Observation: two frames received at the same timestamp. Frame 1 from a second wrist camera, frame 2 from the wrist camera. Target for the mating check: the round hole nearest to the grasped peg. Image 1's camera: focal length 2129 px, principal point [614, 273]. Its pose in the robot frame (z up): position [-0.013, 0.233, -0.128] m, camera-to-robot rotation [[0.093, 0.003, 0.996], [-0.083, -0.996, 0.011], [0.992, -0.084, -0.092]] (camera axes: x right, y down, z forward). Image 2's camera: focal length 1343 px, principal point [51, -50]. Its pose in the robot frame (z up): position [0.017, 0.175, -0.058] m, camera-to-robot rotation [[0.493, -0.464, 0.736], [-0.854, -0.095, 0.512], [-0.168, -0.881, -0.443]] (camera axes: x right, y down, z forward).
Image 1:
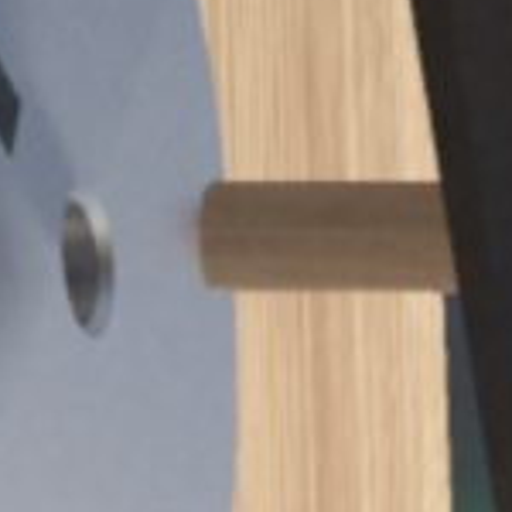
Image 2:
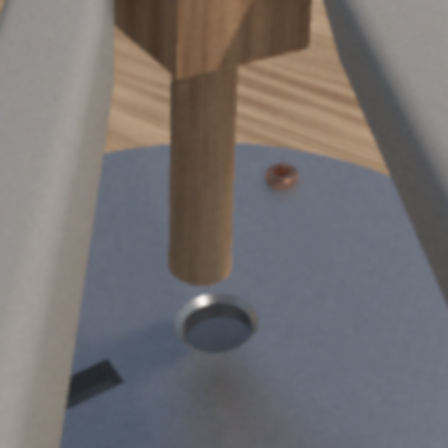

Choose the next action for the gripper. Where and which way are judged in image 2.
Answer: Swing the grasped peg's back end 8° left and 5° towards the camera, pivoting on its leading end. Shift the grasped peg 1.0 mm right. Then guide it straight in.
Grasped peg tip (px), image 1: [206, 235]
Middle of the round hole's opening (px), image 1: [88, 261]
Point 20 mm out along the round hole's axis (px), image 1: [374, 236]
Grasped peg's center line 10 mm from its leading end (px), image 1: [353, 236]
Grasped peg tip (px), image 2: [199, 269]
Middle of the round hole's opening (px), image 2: [216, 322]
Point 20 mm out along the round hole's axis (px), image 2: [196, 194]
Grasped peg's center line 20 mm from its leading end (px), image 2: [202, 126]
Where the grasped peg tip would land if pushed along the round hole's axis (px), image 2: [207, 321]
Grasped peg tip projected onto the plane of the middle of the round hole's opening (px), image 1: [86, 246]
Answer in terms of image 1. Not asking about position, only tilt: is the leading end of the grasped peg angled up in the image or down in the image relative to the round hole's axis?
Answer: Up
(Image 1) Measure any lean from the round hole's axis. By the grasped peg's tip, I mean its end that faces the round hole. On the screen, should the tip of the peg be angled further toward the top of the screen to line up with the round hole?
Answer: No
